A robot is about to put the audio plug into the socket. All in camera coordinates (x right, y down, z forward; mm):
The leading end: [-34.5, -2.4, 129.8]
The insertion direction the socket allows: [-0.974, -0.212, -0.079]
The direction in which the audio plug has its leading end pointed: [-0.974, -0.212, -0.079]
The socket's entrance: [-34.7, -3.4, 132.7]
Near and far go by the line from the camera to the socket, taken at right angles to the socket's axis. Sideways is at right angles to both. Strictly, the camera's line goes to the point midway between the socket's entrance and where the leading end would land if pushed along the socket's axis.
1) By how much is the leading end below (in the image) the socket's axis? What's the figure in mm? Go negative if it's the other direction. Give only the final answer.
1.0
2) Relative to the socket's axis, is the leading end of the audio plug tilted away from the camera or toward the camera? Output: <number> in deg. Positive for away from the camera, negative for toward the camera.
0
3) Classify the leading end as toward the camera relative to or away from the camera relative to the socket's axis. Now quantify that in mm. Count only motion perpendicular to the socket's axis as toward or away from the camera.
2.8 mm toward
